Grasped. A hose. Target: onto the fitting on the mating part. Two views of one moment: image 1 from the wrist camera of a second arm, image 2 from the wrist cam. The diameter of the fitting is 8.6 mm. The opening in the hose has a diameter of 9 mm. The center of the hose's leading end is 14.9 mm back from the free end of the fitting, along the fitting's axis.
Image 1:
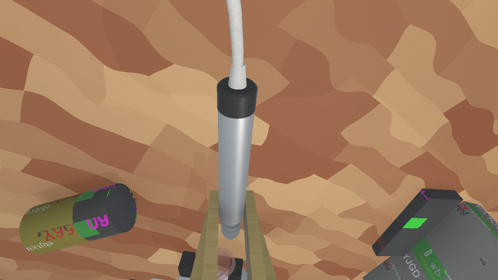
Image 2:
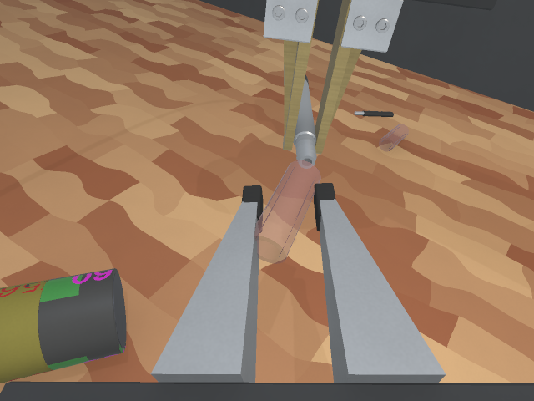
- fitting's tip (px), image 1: (230,232)
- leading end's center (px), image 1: (223,261)
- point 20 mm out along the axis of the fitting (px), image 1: (229,253)
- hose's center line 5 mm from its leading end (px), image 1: (219,264)
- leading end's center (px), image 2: (304,173)
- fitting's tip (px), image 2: (307,162)
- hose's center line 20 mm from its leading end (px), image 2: (285,211)
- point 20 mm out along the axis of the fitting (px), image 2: (310,195)
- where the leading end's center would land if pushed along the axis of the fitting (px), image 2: (302,149)
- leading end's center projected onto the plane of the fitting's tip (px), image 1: (223,245)
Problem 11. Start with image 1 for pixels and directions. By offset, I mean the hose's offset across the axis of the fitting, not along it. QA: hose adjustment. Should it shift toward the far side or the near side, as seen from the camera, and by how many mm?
Far side, 6 mm
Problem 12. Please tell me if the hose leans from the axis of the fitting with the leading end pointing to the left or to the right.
right
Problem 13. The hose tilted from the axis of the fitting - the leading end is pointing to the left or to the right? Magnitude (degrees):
right, 21.1 degrees
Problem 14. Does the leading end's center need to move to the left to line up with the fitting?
no
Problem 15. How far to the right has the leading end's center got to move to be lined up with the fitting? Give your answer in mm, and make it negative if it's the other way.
3
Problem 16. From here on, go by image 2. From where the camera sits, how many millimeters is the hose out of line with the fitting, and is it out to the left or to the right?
2 mm, to the left
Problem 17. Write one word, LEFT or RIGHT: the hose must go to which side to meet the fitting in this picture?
RIGHT
